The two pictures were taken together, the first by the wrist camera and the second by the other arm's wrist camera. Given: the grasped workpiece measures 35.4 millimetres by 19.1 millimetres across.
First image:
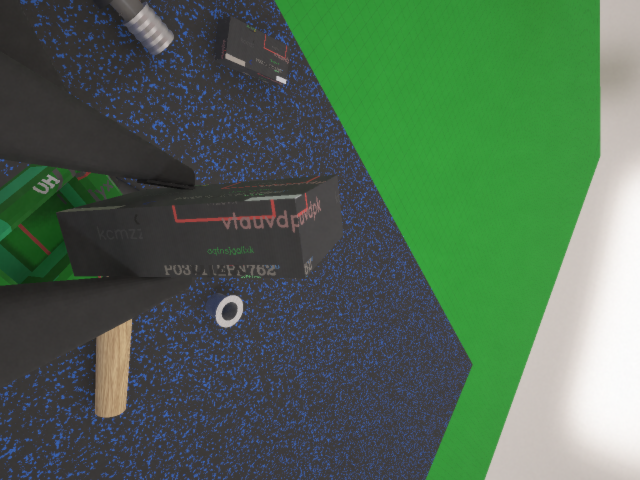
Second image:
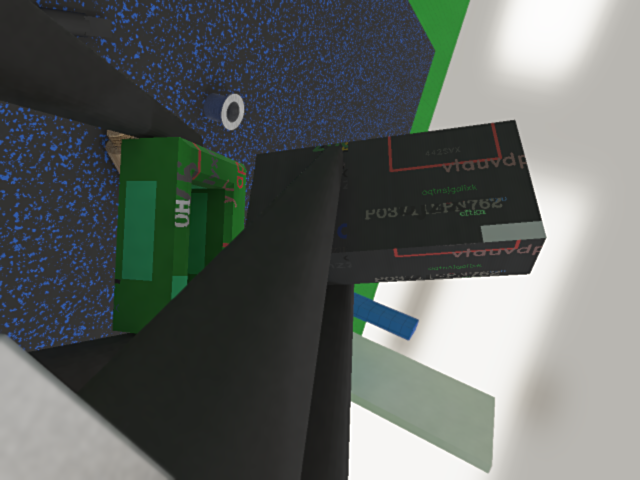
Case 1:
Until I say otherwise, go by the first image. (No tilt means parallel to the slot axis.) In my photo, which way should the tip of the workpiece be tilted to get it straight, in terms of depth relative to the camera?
Away from the camera
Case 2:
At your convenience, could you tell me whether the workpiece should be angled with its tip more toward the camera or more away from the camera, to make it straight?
Away
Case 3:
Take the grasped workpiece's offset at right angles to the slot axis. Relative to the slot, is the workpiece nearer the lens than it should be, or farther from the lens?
Farther
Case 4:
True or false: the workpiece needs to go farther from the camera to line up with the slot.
False
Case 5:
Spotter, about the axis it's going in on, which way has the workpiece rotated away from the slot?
Clockwise
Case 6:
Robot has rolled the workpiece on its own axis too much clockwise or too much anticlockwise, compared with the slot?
clockwise
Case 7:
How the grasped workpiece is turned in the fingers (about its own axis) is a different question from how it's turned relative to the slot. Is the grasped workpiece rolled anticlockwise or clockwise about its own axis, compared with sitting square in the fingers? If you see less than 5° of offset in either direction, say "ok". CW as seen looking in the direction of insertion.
Anticlockwise
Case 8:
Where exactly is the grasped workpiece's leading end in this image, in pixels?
(112, 228)
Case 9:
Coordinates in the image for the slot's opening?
(60, 235)
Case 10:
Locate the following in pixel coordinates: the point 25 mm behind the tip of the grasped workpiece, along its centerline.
(176, 225)
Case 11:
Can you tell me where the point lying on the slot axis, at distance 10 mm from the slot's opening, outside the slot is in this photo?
(80, 235)
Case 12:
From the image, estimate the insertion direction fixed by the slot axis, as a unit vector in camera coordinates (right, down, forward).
[-0.90, -0.02, 0.43]
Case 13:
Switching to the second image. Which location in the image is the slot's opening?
(212, 244)
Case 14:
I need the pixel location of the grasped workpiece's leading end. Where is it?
(260, 220)
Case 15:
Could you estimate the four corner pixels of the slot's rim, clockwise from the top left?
(196, 178), (230, 188), (225, 301), (190, 311)
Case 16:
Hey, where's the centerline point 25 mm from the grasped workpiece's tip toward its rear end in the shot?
(343, 213)
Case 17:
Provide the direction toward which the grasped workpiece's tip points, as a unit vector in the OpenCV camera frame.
[-0.97, 0.08, 0.23]
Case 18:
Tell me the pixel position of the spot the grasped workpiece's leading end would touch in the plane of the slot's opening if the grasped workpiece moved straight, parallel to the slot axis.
(220, 219)
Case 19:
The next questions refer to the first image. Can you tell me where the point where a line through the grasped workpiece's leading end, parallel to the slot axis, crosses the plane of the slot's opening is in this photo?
(84, 227)
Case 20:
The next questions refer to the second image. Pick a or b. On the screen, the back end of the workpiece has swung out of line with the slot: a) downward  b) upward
b
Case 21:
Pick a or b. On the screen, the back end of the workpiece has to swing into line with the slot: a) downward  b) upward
a
